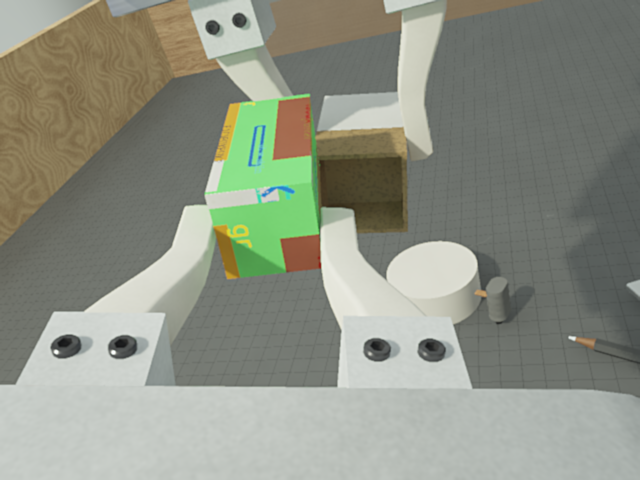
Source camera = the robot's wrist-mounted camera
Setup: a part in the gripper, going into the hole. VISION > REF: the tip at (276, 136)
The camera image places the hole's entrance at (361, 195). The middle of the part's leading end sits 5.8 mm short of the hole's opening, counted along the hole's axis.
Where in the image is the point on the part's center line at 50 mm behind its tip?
(267, 229)

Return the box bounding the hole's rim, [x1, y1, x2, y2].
[316, 156, 403, 230]

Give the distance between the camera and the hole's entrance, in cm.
19.0 cm

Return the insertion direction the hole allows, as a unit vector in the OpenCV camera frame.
[0.09, -0.57, 0.82]

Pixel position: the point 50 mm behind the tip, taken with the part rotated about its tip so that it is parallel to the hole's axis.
(241, 232)

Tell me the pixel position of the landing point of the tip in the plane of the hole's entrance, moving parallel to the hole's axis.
(279, 127)

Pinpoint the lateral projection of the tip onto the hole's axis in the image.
(360, 204)

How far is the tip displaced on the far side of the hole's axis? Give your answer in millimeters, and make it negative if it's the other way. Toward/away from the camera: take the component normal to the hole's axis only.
-17.3

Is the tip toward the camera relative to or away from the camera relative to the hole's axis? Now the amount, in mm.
toward, 17.3 mm

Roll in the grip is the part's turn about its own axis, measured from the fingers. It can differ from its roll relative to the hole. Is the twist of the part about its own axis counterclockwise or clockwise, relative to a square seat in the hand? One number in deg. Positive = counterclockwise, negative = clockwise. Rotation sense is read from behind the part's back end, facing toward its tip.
9.1

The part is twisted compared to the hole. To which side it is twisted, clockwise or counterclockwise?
Counterclockwise

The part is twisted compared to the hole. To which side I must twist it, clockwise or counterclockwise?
Clockwise

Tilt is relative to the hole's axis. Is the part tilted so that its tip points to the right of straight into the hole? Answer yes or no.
no

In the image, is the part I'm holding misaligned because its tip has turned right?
No

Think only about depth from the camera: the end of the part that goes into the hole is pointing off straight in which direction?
Away from the camera

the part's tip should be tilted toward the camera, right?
yes
